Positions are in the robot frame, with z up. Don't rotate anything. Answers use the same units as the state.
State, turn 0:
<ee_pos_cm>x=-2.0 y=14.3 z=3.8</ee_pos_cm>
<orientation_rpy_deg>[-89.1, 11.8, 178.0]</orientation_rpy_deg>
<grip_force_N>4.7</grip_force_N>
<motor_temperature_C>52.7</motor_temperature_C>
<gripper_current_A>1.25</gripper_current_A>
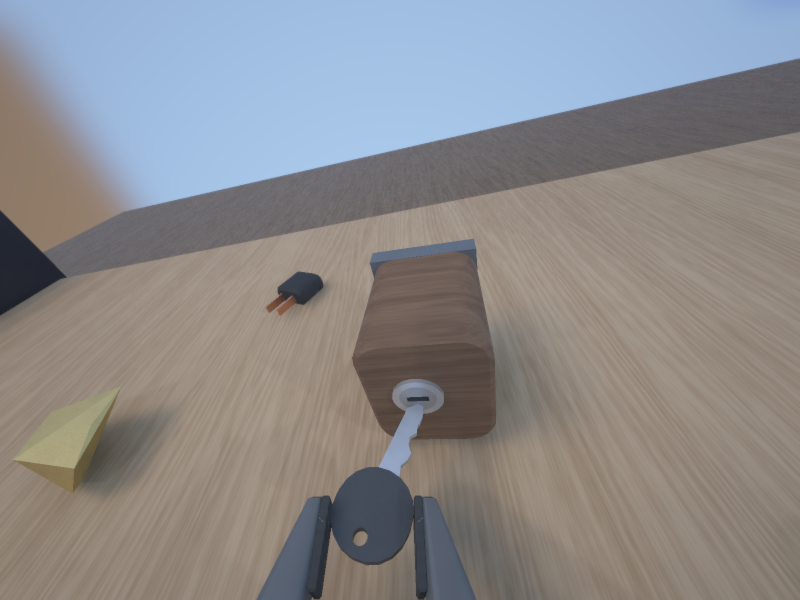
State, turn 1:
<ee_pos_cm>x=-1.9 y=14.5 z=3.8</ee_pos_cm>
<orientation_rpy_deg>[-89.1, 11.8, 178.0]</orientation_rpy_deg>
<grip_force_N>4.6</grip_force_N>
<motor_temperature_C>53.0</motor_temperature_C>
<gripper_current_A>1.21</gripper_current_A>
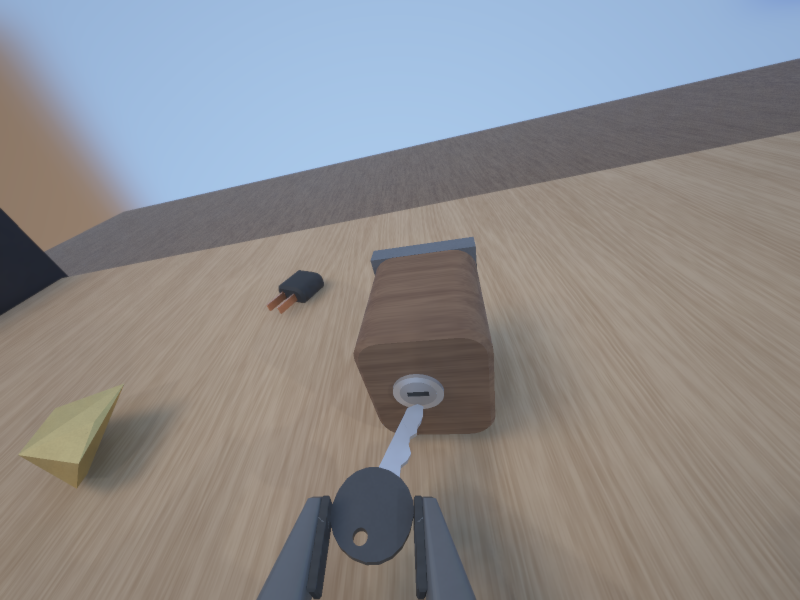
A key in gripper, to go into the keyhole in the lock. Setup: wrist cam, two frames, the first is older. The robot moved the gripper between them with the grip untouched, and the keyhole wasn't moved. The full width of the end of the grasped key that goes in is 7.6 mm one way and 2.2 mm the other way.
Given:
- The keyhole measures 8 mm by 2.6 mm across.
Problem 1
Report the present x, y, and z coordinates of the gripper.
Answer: x=-1.9 y=14.5 z=3.8
